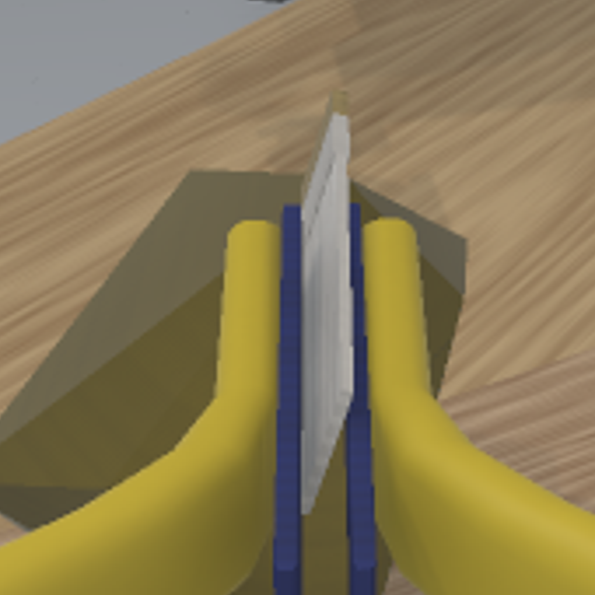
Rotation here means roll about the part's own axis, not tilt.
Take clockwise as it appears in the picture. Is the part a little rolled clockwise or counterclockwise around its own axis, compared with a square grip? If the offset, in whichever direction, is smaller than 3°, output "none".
clockwise
